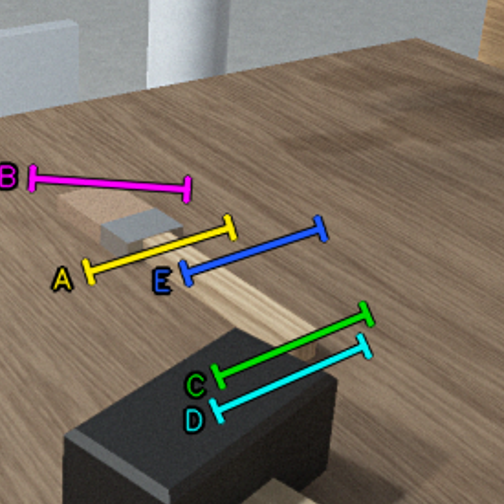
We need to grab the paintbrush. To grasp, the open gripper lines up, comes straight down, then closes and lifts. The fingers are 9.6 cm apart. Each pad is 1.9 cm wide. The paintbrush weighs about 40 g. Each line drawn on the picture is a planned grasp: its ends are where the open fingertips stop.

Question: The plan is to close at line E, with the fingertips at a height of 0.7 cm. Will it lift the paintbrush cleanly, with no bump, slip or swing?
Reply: No
